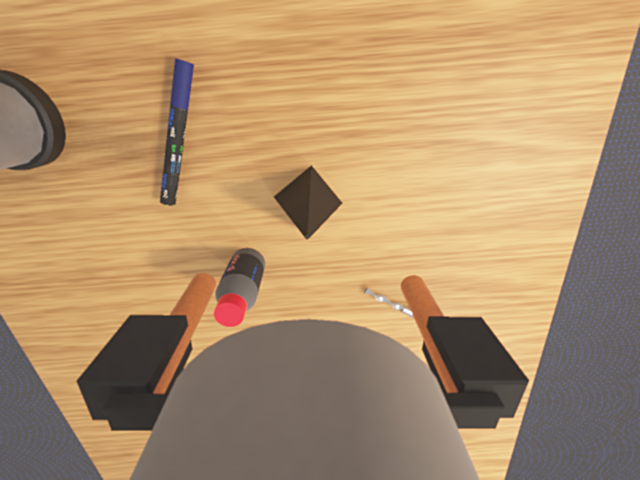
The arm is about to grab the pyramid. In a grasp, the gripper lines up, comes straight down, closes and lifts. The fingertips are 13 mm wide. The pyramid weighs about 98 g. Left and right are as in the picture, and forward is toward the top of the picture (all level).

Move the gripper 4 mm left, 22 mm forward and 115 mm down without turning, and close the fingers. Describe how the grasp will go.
The fingers miss it, and close on air.
